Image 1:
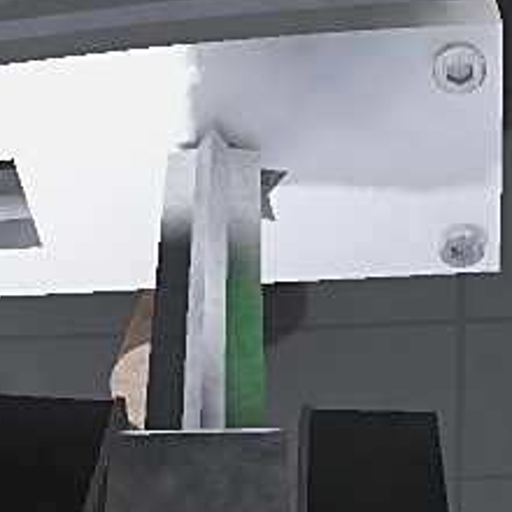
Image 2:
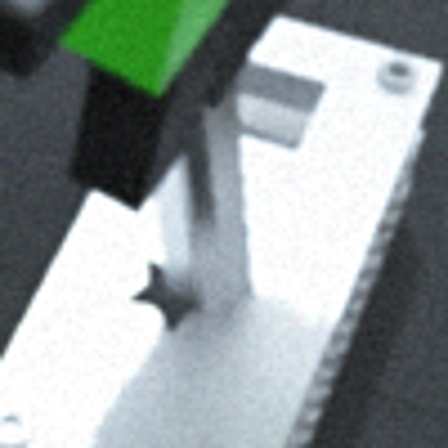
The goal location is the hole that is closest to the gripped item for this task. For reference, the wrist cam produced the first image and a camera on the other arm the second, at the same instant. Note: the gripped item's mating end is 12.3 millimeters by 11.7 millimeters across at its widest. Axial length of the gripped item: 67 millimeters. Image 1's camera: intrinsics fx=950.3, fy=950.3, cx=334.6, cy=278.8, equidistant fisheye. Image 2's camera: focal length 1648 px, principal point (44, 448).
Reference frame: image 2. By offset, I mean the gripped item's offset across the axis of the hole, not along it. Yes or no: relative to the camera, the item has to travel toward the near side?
Yes
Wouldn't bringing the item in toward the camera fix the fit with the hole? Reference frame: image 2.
Yes
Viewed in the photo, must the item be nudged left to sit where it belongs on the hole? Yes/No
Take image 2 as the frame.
Yes
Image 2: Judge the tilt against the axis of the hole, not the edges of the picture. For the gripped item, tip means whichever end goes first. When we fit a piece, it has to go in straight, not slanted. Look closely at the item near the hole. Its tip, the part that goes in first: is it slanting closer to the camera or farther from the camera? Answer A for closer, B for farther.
B
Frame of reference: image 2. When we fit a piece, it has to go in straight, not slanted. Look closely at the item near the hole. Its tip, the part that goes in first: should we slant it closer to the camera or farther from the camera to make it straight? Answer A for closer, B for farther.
A
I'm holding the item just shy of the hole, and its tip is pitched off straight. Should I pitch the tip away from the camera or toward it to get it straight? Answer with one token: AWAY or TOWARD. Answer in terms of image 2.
TOWARD
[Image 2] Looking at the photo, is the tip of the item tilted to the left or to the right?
To the right.
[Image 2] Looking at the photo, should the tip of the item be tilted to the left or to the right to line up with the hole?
To the left.
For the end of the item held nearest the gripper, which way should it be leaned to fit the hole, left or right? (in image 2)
right
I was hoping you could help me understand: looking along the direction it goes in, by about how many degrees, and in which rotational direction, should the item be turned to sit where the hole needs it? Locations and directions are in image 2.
7° counterclockwise
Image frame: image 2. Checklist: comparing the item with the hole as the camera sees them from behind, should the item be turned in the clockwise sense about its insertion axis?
No
